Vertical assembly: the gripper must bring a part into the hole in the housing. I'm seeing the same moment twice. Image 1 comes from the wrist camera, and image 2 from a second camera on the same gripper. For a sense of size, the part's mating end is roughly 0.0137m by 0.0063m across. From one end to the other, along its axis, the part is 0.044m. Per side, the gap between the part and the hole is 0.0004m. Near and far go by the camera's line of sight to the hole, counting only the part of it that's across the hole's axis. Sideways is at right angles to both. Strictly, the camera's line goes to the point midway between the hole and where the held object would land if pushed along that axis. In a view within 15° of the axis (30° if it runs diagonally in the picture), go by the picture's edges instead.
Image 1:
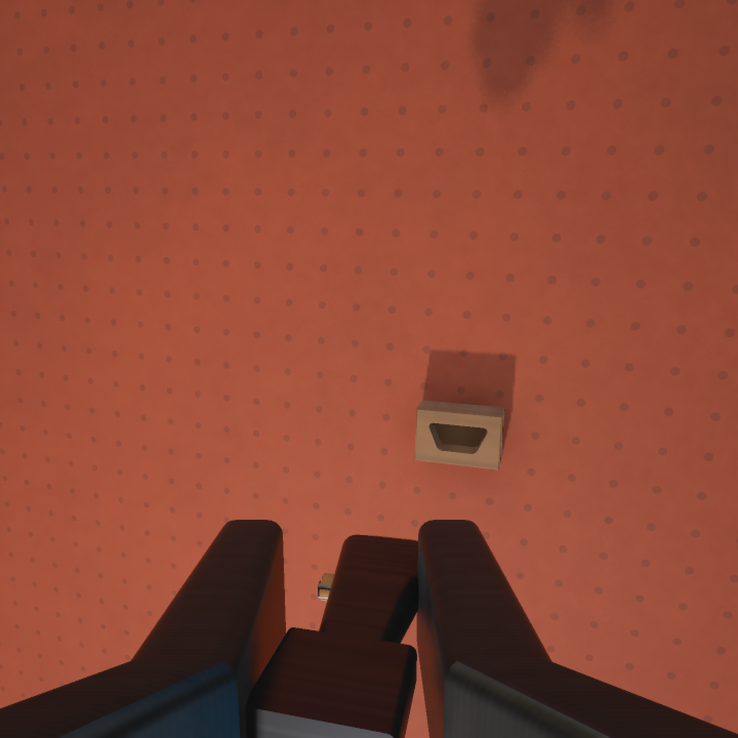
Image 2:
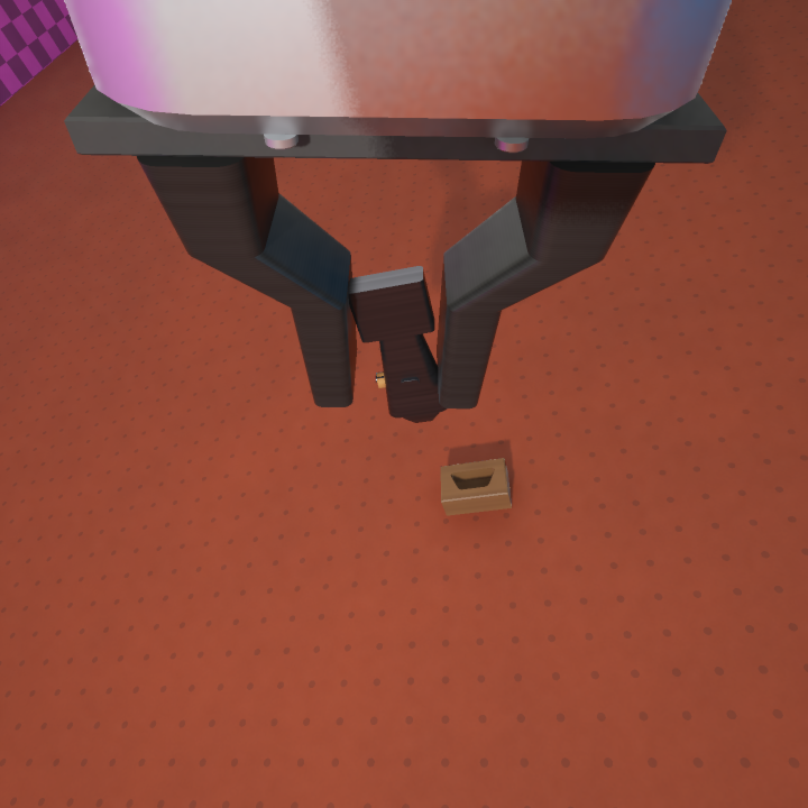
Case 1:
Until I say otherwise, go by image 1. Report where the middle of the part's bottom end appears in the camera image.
(393, 546)
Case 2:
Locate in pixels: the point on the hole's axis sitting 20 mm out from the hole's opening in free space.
(445, 465)
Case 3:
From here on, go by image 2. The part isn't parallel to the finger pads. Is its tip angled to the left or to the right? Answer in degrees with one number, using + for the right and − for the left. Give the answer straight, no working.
13
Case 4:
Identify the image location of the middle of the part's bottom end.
(423, 417)
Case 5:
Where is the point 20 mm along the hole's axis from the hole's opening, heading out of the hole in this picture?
(460, 441)
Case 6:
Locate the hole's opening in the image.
(472, 479)
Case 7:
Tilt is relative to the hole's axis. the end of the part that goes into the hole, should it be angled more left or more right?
right
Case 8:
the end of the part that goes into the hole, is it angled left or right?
left
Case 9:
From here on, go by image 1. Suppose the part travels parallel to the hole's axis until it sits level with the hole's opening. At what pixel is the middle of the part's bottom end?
(433, 466)
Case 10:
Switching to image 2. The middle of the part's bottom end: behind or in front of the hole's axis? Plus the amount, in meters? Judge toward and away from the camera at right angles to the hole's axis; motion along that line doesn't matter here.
0.0063 m in front
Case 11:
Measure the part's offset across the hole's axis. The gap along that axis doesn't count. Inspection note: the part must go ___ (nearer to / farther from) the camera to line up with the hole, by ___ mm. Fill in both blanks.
Farther from, 6.3 mm
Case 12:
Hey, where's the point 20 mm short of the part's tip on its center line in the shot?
(407, 362)
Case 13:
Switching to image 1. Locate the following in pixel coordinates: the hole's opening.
(457, 439)
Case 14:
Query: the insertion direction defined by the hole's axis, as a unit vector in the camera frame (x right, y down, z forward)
[0.28, -0.17, 0.95]
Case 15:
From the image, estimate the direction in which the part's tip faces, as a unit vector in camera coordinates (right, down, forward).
[0.23, -0.14, 0.96]
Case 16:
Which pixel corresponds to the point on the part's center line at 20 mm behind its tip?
(368, 609)
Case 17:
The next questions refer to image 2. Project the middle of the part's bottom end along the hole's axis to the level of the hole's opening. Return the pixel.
(456, 502)
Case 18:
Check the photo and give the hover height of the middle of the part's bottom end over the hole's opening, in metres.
0.0428
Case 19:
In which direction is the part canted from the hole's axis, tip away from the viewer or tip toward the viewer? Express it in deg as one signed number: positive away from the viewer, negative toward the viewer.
-1
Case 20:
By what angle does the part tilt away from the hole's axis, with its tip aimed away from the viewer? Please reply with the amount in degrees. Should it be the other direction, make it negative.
-1
